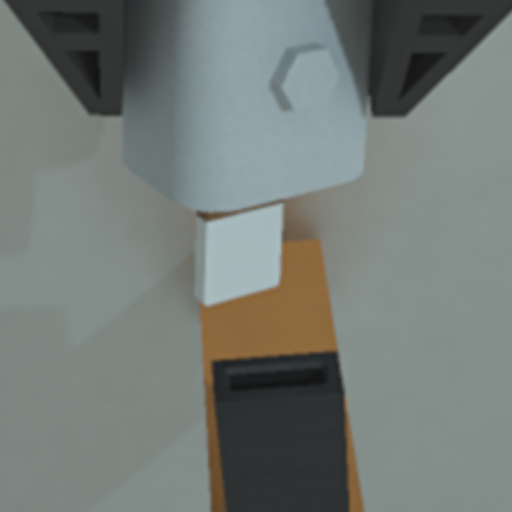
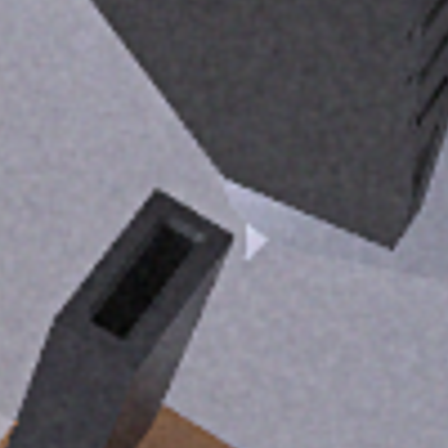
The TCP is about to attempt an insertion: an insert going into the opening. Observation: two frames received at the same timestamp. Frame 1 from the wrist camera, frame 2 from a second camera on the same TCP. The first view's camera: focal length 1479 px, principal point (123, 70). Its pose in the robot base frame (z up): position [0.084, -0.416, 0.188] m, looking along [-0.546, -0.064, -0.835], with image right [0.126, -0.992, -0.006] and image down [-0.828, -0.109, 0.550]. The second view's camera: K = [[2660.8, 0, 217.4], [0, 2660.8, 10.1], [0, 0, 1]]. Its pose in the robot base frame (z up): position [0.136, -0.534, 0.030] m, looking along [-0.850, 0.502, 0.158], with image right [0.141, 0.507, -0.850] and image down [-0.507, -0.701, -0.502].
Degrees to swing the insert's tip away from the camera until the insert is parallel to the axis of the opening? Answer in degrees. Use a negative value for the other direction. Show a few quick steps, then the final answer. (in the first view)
If it were straight, the insert would be seen about 48° from end-on
It's seen about 61° from end-on
Its tail end leans 61 - 48 = 13° away from the camera, so its tip points toward the camera
Answer: 13

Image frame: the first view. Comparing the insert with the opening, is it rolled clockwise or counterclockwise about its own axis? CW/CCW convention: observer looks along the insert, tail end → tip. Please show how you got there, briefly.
Across its tip, its midline runs from (201, 302) to (272, 281)
Matched to the opening, that would run from (194, 291) to (279, 292)
So it's rolled about 30° counterclockwise
Answer: counterclockwise

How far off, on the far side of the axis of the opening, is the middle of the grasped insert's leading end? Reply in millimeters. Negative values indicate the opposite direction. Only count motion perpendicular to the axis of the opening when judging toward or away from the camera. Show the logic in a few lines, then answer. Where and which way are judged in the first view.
The first view: tip at (237, 291), opening at (276, 376)
The second view: tip at (260, 197), opening at (146, 276)
Let g be the gap along the axis, d the offset away from the first view's camera, and s the offset to the right in the first view
s ≈ -3.9 mm
In the first view it looks 10.4 mm out along the axis: 0.7 g + 0.71 d + 0.01 s = 10.4
In the second view it looks 5.5 mm across the axis (right is positive): 0.98 d - 0.21 s = 5.5
Solving: g = 10.1 mm, d = 4.8 mm
Answer: 4.8

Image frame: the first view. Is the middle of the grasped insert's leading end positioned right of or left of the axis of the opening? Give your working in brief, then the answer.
Tip at (237, 291), opening at (276, 376)
Gap along the axis ≈ 9.9 mm
Pushed straight in, it lands at (242, 350)
Its miss has a component of 31.6 px left
Scale that way ≈ 8.04 px/mm
Offset = 31.6 / 8.04 = 3.9 mm
Answer: left

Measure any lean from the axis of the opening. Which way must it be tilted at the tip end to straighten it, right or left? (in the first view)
right

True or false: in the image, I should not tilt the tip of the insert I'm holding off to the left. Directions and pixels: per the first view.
True

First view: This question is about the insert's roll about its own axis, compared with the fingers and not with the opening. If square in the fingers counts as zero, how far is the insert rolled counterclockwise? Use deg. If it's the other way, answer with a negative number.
30
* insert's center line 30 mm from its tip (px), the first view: (245, 62)
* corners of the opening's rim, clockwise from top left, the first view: (229, 371), (322, 363), (325, 381), (230, 388)
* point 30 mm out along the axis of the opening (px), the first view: (261, 184)
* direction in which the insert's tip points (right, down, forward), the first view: [-0.01, 0.94, 0.35]
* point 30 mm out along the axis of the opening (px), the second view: (253, 12)
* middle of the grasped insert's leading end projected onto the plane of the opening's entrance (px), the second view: (225, 277)
